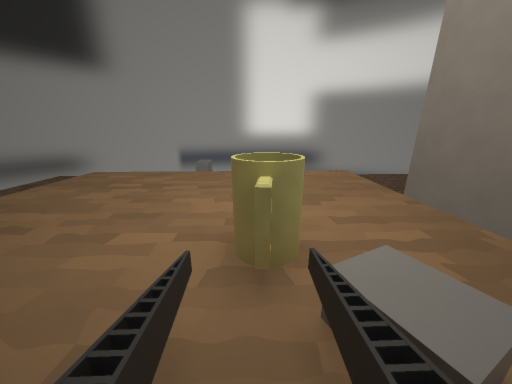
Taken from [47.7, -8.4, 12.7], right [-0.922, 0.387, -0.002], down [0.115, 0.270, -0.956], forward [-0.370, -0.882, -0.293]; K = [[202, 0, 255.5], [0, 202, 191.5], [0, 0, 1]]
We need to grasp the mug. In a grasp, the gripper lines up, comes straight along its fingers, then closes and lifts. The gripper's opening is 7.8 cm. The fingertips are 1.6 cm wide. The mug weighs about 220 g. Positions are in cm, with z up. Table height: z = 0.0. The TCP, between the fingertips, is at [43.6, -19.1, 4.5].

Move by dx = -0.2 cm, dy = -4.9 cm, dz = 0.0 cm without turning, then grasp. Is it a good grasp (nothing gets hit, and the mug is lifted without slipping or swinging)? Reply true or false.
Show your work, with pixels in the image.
Open fingertips: [187, 228] and [276, 227]
Their height above the table: 4.5 cm
Way in: clear.
The fingers overlap it by 2.5 cm from their tips.
Width at the pads: 1.4 cm
Once gripped, the pads press on it head-on.
Weight: about 220 g
Center of mass: [266, 212]
The pads can hold that.
Answer: true
